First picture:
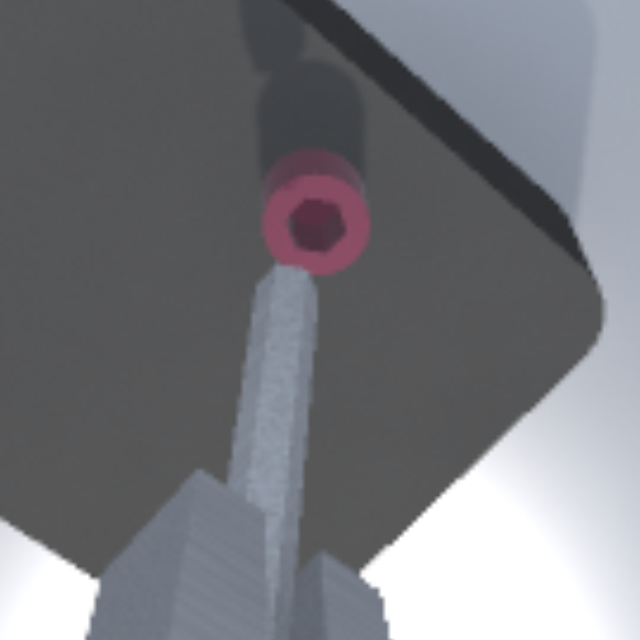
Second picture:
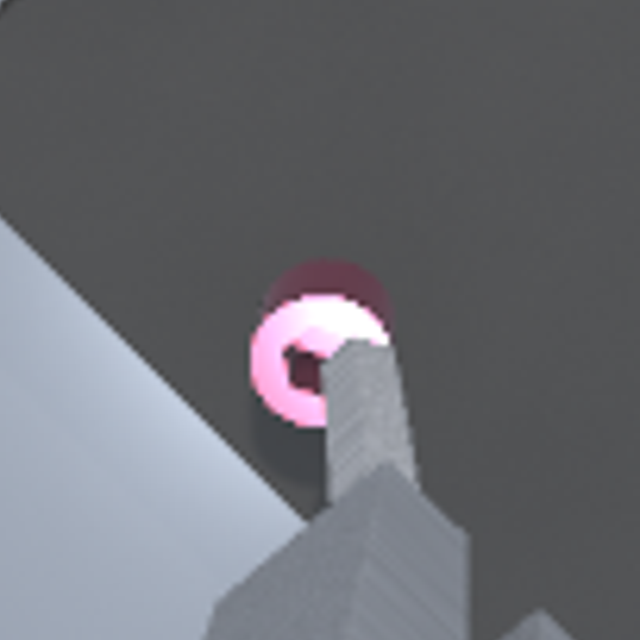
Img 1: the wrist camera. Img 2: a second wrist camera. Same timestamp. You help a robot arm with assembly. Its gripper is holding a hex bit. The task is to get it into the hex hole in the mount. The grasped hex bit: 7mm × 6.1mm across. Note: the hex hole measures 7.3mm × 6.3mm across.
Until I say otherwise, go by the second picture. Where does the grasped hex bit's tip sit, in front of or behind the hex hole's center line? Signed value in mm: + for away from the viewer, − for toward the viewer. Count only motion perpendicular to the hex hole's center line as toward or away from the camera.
-3.8
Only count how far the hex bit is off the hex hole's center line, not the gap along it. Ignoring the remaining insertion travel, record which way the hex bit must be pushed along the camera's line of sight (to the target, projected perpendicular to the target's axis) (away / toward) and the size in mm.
Away, 3.8 mm
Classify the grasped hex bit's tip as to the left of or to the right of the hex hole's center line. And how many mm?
Right, 3.5 mm
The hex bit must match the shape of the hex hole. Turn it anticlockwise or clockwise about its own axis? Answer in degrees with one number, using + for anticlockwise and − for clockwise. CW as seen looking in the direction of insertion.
-1
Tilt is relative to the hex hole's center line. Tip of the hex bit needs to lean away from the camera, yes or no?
No
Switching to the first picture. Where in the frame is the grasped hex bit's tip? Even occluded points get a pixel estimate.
(287, 288)
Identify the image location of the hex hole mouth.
(316, 225)
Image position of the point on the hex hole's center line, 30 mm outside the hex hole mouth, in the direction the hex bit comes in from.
(328, 340)
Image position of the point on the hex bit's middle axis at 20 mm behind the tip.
(276, 386)
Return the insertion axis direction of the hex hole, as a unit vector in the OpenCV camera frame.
[-0.10, -0.55, 0.83]
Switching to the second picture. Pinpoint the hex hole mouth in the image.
(321, 362)
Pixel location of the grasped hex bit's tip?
(361, 372)
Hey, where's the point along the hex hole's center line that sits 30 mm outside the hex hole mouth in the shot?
(292, 538)
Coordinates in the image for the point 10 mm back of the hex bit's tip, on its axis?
(366, 417)
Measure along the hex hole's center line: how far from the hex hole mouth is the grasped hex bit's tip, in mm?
9.0 mm
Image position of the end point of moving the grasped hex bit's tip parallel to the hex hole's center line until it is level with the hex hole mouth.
(366, 327)
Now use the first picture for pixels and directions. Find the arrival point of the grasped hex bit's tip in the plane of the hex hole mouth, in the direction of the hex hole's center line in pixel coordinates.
(285, 256)
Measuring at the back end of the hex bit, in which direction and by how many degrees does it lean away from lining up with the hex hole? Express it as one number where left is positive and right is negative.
+5°
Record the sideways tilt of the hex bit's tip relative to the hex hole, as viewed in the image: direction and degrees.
Right, 5°
